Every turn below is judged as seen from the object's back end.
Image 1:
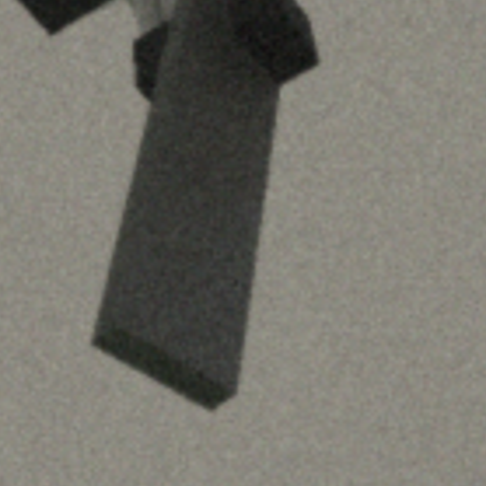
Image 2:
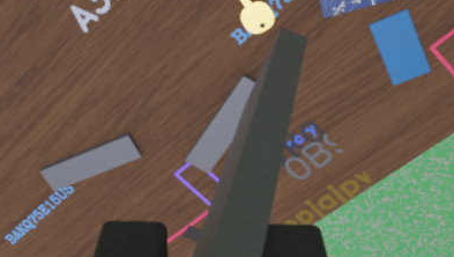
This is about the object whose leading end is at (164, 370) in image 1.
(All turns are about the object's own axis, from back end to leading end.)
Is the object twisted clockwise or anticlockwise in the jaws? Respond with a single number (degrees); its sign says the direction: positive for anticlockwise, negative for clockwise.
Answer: -20
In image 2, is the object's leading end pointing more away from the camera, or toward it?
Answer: away
